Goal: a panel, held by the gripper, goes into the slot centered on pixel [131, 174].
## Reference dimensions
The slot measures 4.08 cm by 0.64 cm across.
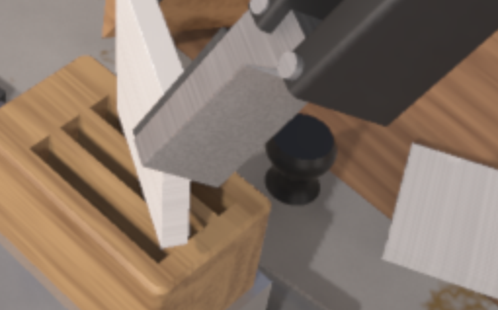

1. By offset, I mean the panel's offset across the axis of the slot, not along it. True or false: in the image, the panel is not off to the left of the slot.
True
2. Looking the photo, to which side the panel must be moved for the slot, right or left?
Left
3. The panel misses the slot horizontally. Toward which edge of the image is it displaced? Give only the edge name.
right
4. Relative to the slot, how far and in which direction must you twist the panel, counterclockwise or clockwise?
Twist it 31° counterclockwise.
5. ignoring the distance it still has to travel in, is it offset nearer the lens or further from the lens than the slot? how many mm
nearer the lens, 3.5 mm
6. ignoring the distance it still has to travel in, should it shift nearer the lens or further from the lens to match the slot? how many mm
further from the lens, 3.5 mm
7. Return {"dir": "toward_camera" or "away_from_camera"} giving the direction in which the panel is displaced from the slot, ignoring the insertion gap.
{"dir": "toward_camera"}
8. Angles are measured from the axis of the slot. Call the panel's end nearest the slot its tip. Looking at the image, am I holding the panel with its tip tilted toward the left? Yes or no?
No
